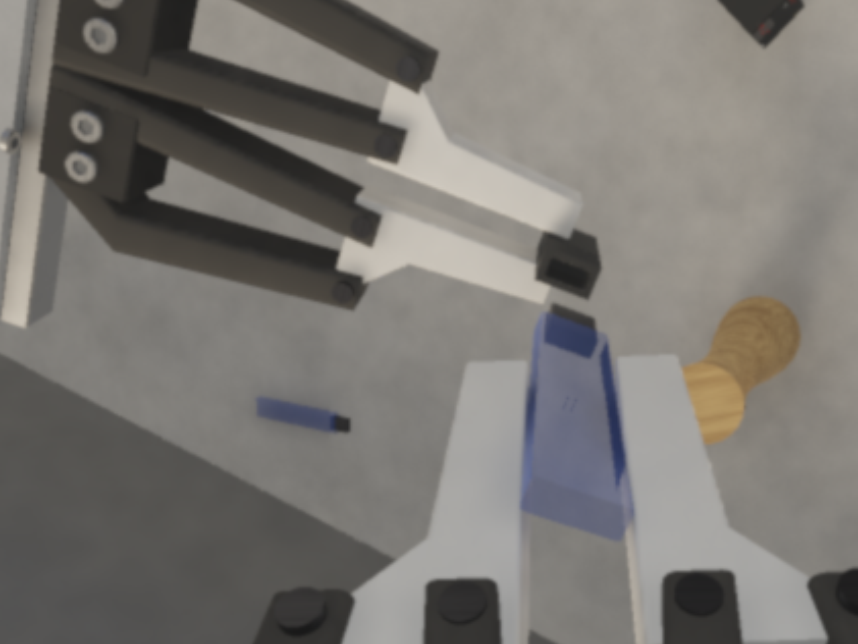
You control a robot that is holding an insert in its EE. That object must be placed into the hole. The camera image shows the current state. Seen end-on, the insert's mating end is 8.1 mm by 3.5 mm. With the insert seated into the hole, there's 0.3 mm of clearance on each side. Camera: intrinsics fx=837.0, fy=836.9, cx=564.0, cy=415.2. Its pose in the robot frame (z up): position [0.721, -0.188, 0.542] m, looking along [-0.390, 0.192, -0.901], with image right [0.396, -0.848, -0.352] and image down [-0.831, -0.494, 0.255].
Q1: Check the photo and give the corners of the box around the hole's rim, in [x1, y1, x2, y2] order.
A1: [544, 257, 591, 290]
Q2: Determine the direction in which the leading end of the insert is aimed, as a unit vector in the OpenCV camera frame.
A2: [-0.01, -0.43, 0.90]
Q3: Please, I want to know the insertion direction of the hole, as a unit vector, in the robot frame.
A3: [0.00, 0.39, -0.92]
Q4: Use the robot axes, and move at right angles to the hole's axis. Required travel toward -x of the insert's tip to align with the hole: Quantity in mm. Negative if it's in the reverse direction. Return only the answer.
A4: 0
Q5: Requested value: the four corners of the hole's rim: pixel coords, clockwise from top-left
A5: [551, 257], [591, 272], [584, 290], [544, 275]
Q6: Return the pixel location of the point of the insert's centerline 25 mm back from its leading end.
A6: [572, 376]
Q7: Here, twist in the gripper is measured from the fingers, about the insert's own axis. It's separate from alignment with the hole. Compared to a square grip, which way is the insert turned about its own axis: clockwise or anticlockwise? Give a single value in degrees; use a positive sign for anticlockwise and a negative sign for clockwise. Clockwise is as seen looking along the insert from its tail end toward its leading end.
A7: -24
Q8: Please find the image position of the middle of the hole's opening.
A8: [568, 274]
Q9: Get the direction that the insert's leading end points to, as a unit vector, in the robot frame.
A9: [0.00, 0.39, -0.92]
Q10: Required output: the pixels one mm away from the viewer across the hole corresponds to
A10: 4.9
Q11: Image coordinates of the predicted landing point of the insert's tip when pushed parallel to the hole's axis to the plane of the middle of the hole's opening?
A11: [568, 274]
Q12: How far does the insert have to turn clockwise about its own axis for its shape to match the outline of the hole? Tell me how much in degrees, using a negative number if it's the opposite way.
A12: 0
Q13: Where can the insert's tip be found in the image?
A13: [570, 318]
